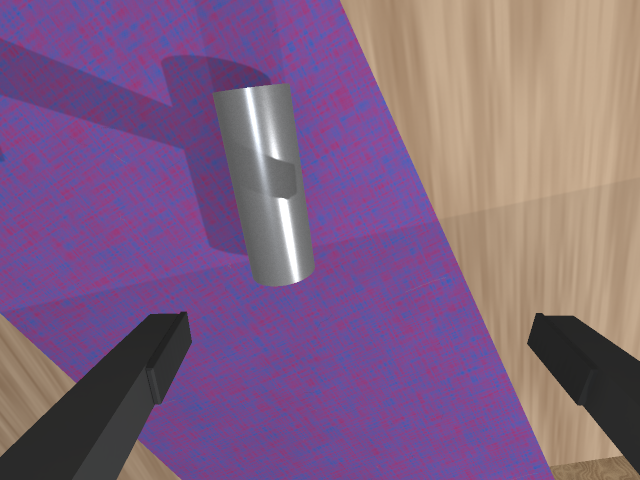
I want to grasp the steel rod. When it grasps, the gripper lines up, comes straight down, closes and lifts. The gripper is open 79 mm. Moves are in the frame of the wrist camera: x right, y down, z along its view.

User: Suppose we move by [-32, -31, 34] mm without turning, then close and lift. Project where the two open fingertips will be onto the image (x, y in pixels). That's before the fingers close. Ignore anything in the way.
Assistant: [130, 208] and [370, 209]

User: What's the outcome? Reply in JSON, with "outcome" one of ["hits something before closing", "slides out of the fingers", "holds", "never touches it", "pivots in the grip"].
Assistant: {"outcome": "never touches it"}

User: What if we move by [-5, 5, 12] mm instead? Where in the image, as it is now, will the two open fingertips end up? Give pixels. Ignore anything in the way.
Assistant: [188, 333] and [485, 334]

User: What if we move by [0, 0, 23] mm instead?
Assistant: [218, 307] and [484, 308]

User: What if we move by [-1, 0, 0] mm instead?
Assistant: [186, 326] and [527, 327]

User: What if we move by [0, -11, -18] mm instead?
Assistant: [153, 292] and [589, 294]
